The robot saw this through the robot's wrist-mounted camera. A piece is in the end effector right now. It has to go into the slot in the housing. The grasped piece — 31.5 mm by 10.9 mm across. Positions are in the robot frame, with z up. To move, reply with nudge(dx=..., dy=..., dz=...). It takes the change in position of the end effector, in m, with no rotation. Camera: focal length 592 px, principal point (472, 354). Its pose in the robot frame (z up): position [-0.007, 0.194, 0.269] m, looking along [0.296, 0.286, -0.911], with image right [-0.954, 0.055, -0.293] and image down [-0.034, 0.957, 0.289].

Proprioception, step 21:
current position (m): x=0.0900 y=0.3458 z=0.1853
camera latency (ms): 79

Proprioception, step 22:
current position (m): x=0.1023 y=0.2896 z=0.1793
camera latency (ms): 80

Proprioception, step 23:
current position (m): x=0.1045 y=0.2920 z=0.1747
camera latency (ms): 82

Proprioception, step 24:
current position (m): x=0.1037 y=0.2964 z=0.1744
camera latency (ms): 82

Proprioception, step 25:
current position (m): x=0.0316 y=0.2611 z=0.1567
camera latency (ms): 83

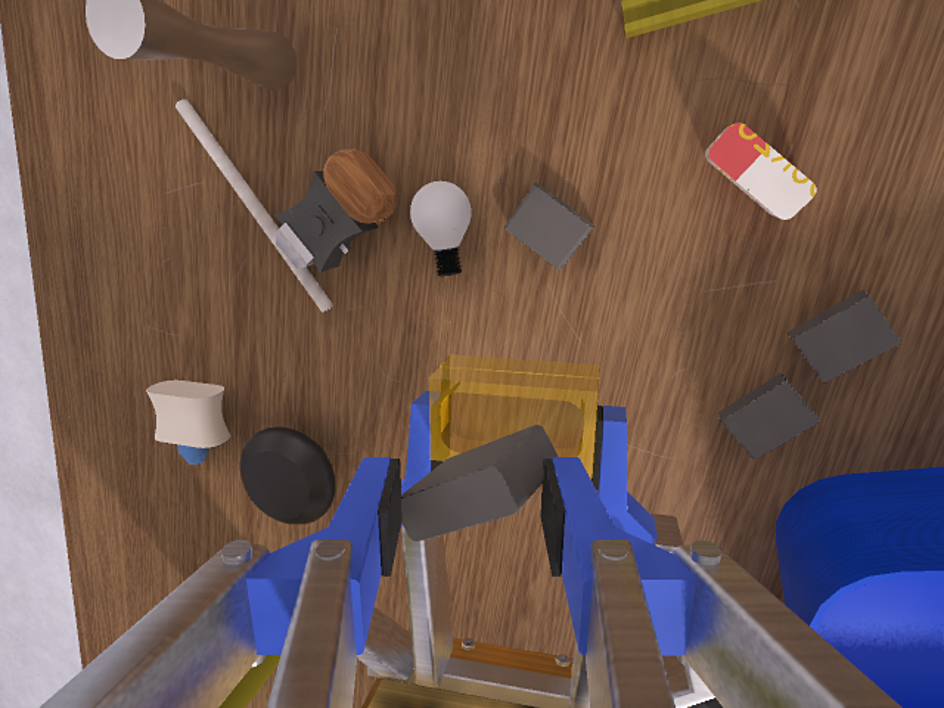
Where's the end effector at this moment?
x=0.0316 y=0.2611 z=0.1567

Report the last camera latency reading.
83 ms

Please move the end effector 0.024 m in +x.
nudge(dx=0.0240, dy=0.0000, dz=0.0000)

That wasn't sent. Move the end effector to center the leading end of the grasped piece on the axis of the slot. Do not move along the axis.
nudge(dx=-0.0002, dy=-0.0023, dz=0.0000)

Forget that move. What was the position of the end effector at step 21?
x=0.0900 y=0.3458 z=0.1853
